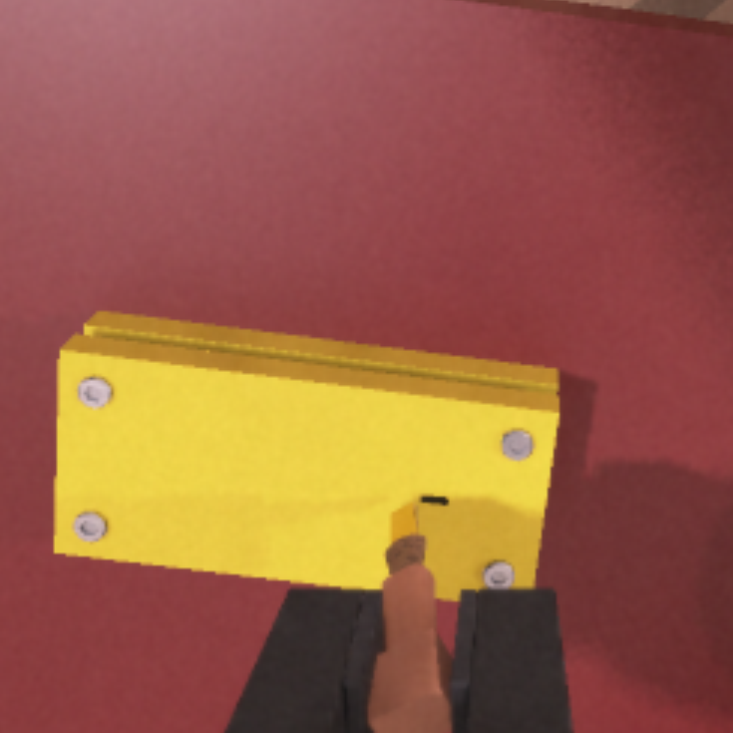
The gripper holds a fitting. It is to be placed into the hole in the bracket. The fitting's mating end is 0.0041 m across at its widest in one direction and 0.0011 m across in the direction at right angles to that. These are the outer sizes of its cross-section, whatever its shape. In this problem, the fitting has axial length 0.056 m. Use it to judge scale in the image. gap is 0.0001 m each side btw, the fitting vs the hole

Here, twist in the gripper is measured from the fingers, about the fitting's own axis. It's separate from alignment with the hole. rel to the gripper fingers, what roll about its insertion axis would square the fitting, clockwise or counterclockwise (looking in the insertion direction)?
clockwise
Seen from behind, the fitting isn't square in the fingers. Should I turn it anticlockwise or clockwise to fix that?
clockwise
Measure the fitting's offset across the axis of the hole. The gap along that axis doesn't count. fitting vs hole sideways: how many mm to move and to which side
4.2 mm, right
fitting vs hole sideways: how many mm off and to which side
4.2 mm, left
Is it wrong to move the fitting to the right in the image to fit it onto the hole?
No
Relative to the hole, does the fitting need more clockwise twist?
Yes.
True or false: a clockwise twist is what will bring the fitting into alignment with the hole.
True
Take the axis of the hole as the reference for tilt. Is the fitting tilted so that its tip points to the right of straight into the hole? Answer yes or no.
no
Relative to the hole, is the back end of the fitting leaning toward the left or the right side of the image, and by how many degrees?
Toward the right side, 6 degrees
